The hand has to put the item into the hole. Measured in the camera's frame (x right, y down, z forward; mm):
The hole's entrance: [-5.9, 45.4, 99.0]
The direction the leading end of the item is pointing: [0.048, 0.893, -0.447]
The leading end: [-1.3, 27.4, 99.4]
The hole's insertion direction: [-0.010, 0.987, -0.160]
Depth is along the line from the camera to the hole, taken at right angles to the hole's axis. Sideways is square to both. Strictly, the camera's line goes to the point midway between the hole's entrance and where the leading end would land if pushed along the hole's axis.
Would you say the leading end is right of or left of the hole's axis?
right
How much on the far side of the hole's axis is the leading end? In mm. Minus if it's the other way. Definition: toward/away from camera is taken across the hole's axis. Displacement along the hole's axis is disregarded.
-2.6
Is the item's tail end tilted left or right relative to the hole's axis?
left
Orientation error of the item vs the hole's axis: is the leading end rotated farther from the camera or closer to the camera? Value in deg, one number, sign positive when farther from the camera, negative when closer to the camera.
-17
